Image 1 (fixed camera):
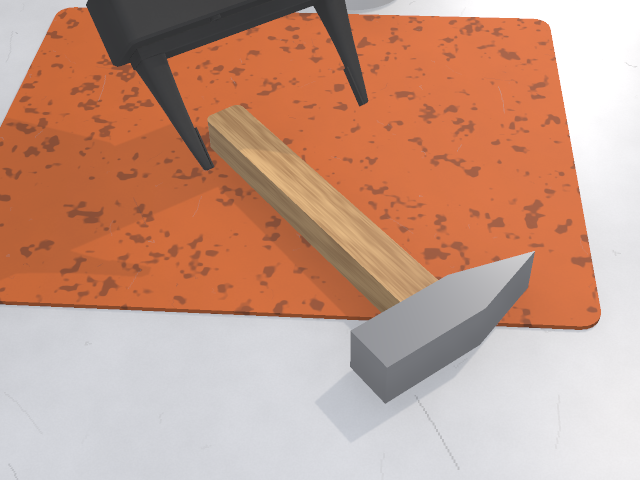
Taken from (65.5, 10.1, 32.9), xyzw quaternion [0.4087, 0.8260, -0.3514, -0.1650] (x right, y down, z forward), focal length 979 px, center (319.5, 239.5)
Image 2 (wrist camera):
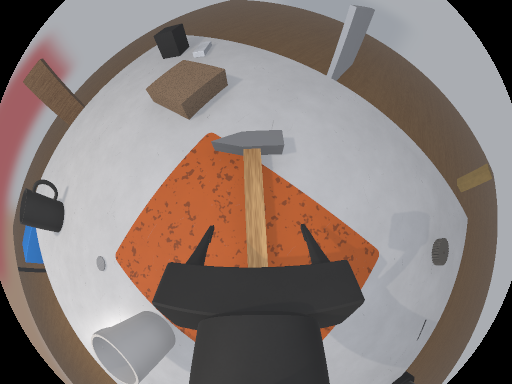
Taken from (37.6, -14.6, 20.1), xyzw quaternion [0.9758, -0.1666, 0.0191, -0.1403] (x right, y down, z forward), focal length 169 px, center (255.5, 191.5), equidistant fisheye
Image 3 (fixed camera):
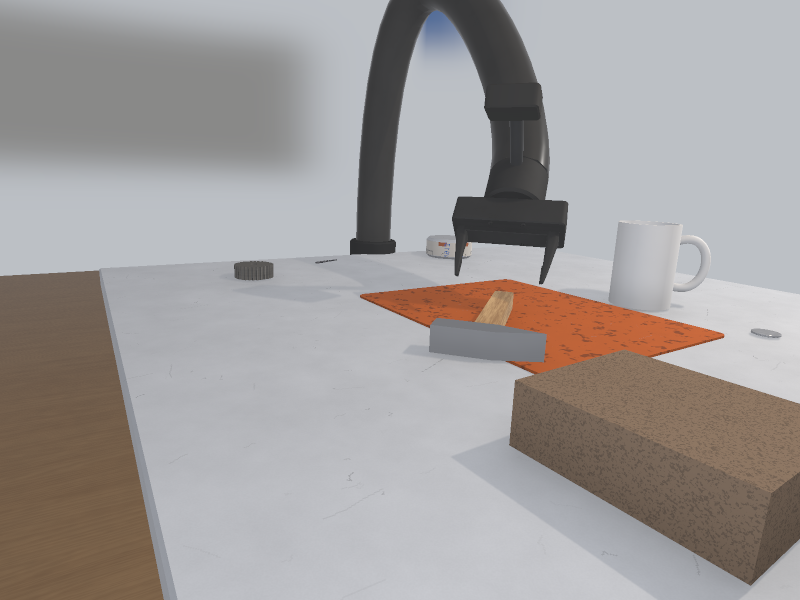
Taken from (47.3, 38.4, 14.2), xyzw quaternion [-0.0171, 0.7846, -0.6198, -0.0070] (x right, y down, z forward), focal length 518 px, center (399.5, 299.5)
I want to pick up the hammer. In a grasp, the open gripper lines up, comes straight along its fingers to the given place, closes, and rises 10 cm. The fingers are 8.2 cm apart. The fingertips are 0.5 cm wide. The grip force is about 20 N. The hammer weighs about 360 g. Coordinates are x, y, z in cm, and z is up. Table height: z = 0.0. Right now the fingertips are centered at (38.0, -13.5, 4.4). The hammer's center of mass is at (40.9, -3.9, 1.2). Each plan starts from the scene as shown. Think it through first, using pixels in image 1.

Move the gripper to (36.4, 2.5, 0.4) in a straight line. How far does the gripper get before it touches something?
Path of the gripper's tip: (289, 135) to (602, 326)
Height above the table: 4.4 cm to 0.4 cm
After 10.4 cm, a finger hits the hammer at (404, 291).
Answer: About 10.4 cm

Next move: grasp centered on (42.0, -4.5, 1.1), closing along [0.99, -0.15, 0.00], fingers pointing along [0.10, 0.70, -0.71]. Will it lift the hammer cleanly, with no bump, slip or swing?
Open fingertips: (327, 374) and (458, 272)
Their height above the table: 1.1 cm
Way in: clear.
The fingers overlap it by 1.2 cm from their tips.
Width at the pads: 5.2 cm
Once gripped, the pads press on it about 10° from head-on.
Weight: about 360 g
Center of mass: (422, 311)
The pads can hold that.
Answer: Yes
